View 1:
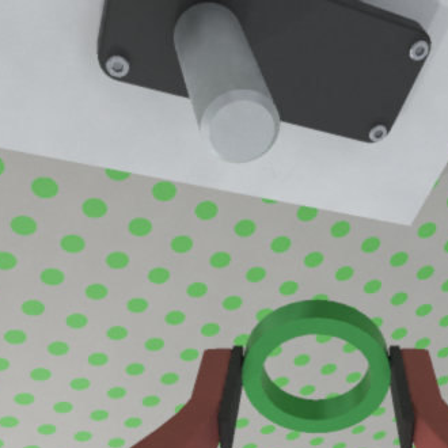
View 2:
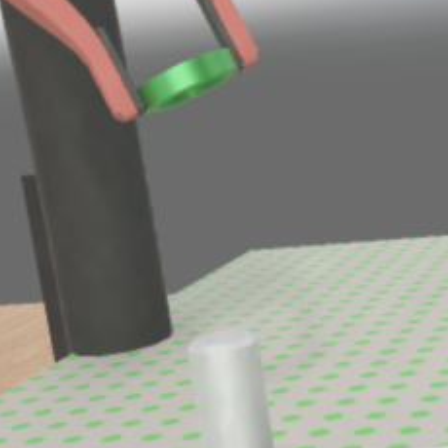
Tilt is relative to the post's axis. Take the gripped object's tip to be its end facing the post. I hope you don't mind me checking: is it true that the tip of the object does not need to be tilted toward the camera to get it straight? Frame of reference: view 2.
Yes

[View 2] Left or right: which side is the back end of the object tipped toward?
Left

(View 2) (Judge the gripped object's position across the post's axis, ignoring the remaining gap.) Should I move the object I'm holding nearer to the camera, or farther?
I should move it farther.

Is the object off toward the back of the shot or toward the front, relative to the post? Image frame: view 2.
Toward the front

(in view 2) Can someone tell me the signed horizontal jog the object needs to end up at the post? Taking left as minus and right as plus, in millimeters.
-2.3 mm

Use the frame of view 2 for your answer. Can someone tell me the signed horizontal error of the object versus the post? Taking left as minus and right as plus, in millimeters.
+2.3 mm
